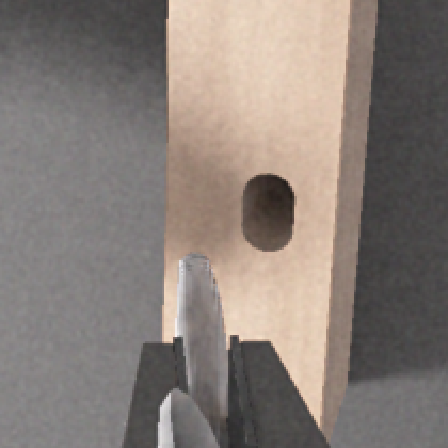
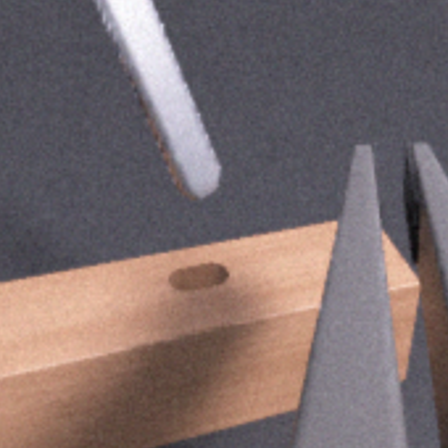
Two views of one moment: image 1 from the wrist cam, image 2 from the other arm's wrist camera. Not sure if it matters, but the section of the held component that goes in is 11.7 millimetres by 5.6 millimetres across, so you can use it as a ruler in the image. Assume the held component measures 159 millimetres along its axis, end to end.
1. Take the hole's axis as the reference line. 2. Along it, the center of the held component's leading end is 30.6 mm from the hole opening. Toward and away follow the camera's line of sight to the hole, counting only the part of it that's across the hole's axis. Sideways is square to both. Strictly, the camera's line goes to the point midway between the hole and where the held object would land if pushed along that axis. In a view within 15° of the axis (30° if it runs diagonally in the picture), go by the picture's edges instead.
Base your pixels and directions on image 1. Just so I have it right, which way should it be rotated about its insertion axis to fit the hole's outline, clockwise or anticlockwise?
Clockwise
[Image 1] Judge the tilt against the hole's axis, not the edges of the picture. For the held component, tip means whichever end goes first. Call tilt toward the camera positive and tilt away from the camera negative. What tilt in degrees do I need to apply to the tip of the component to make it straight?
+22°
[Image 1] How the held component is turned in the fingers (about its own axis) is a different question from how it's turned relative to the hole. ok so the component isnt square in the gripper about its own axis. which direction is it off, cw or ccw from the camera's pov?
ccw
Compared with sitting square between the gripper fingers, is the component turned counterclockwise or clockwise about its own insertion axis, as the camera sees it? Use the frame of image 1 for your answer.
Counterclockwise
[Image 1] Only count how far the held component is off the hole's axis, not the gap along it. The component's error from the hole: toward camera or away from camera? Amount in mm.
Away from camera, 2 mm.
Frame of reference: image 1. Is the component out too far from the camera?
Yes
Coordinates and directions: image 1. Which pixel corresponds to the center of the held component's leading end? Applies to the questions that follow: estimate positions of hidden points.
(199, 283)
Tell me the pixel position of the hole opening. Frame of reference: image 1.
(268, 213)
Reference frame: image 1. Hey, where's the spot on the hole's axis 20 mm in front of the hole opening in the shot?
(245, 259)
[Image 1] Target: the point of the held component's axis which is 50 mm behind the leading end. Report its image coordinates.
(203, 342)
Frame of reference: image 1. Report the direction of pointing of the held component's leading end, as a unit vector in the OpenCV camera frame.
[0.05, -0.17, 0.98]
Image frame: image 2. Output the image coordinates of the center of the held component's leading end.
(205, 192)
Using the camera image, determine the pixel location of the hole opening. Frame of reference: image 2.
(199, 276)
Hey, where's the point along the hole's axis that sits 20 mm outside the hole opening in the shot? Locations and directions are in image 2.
(198, 215)
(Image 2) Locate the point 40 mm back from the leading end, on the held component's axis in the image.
(140, 41)
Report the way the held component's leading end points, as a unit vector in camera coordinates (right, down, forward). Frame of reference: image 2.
[0.30, 0.87, 0.39]
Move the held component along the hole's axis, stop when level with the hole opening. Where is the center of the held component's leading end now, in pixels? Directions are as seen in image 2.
(205, 290)
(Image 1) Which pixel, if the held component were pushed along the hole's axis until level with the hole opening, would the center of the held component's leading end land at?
(238, 210)
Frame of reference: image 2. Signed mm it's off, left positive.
-2 mm
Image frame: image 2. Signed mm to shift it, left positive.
2 mm
